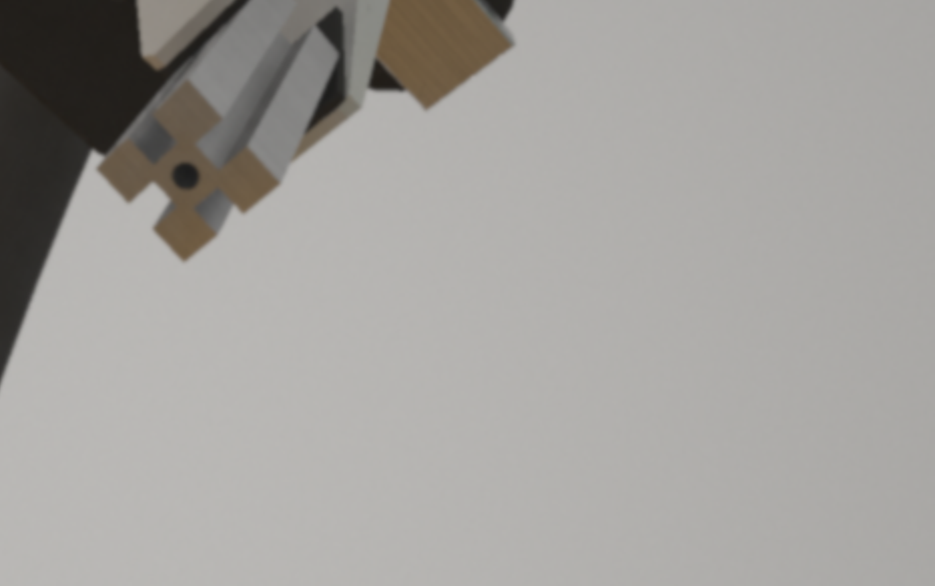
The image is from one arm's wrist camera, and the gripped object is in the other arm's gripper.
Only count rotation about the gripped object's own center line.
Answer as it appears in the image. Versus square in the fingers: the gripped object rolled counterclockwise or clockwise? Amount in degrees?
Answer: 1 deg counterclockwise
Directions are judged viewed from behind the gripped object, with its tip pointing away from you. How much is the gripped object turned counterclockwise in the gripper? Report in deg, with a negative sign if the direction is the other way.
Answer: -1
